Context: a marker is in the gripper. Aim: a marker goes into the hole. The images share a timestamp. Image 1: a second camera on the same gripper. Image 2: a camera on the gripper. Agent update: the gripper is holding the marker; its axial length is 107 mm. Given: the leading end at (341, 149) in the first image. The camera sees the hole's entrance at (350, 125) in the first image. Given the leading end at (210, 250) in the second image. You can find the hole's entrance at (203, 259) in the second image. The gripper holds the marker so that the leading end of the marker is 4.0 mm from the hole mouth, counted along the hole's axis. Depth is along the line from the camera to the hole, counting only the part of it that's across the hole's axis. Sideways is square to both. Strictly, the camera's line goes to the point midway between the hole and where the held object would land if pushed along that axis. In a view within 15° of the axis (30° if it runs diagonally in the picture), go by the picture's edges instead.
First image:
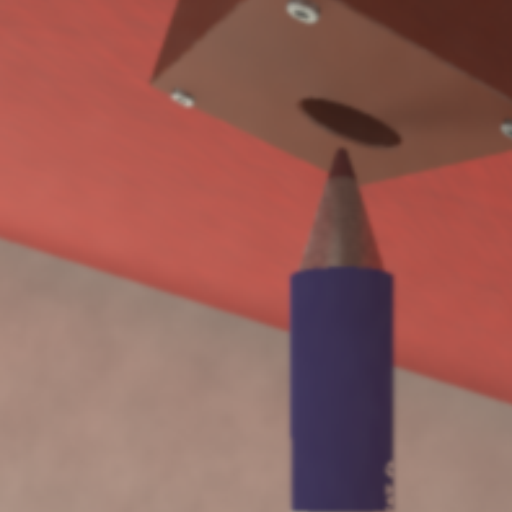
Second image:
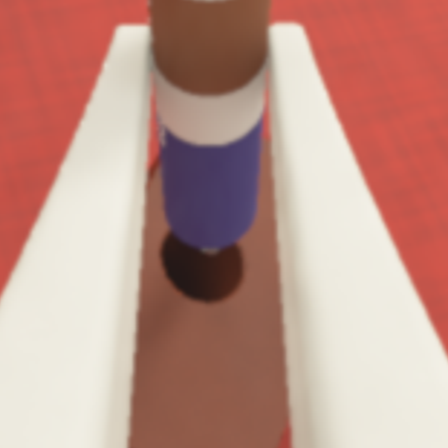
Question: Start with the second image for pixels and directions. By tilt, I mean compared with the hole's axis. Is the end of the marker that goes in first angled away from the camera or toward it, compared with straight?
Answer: away

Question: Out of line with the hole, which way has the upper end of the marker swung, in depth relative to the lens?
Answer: Toward the lens

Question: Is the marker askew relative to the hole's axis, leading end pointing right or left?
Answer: Right

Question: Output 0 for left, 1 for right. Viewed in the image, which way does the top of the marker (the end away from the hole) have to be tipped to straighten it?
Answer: 1

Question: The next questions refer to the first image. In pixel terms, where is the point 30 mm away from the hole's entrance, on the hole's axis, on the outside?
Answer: (286, 303)

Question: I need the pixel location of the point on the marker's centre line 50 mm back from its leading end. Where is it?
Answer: (342, 462)

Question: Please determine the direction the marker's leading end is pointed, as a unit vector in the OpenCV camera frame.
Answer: [0.00, -1.00, -0.04]

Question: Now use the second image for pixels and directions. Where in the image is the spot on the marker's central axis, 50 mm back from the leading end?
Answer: (209, 121)

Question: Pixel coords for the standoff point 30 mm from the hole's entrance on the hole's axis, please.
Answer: (260, 191)

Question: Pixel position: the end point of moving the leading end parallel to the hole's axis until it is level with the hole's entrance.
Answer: (203, 259)

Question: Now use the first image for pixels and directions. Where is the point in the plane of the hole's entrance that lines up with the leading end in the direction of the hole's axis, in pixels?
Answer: (350, 125)

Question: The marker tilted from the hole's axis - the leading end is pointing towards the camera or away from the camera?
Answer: Away

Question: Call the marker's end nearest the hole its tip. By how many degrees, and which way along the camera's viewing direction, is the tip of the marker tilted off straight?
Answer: 3° away from the camera

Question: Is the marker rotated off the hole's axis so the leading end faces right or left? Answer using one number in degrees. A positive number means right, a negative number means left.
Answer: -20

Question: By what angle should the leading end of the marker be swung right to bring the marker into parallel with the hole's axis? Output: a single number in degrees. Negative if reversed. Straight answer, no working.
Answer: 20
